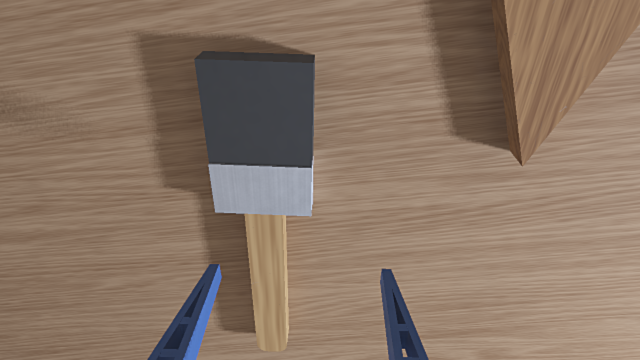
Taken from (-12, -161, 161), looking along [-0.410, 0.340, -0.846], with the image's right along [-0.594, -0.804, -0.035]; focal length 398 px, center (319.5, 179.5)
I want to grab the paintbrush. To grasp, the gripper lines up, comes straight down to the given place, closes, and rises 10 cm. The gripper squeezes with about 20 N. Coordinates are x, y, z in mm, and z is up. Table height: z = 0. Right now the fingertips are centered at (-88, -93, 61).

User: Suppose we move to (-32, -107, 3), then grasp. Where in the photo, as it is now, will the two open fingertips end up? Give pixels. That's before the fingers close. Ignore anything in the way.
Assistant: (184, 69) and (323, 71)

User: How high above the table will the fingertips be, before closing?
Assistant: 3 mm

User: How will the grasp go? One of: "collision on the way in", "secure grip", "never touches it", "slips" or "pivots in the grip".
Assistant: secure grip

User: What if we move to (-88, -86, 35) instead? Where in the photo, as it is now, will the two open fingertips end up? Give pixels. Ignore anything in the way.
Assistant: (224, 231) and (360, 234)

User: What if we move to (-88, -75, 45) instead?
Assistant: (198, 259) and (337, 263)
